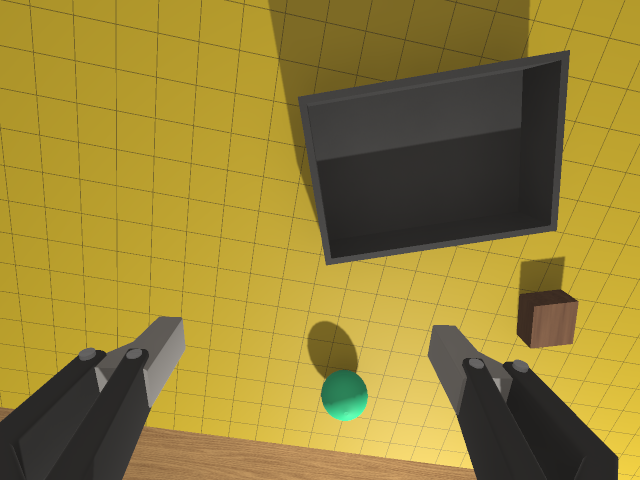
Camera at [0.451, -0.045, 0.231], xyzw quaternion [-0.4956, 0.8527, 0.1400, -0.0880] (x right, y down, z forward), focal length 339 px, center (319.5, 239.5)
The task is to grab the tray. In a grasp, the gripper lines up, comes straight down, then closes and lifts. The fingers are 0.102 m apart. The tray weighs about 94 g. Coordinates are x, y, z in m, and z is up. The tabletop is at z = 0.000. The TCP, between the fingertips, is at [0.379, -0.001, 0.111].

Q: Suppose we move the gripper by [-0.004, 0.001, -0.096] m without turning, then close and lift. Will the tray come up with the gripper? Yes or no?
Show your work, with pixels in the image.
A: Open fingertips: [238, 255] and [386, 261]
Their height above the table: 0.014 m
Way in: clear.
The fingers overlap it by 0.023 m from their tips.
They only catch its edge, so the first finger pushes it aside.
Answer: No

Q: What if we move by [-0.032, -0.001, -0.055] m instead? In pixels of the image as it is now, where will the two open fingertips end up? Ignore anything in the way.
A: [252, 318] and [423, 323]

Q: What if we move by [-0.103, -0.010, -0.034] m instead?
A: [326, 422] and [497, 425]

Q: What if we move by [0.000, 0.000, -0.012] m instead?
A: [194, 317] and [421, 324]

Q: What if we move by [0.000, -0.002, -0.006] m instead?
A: [192, 324] and [429, 331]
